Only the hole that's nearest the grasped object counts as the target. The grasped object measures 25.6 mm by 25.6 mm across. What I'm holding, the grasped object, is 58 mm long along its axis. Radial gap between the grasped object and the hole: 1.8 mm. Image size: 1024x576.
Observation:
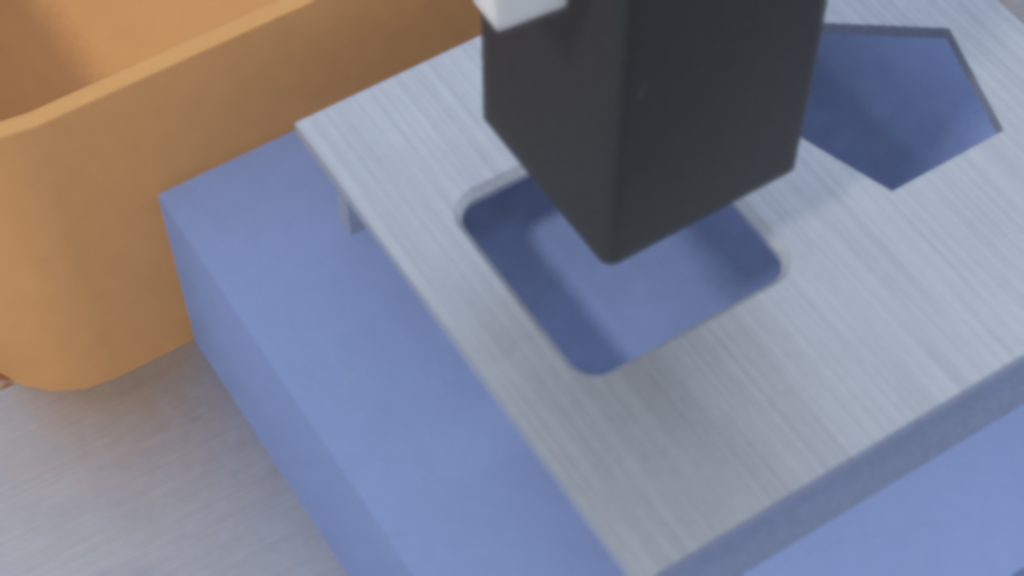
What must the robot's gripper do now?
It's lined up and straight, so guide it straight in.
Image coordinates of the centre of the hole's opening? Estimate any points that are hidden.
(621, 235)
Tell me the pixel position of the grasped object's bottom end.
(637, 138)
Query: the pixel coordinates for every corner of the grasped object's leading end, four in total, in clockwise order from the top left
(477, 111), (665, 20), (801, 166), (606, 269)
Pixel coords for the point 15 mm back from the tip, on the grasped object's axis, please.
(645, 46)
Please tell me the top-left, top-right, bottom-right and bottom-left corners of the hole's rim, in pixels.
(451, 205), (651, 105), (794, 265), (587, 379)
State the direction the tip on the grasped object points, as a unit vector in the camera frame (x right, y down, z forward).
[0.00, 0.57, 0.82]
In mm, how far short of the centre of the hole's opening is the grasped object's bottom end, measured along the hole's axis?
18.2 mm
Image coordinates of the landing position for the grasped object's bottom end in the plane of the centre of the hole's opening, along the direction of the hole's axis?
(629, 237)
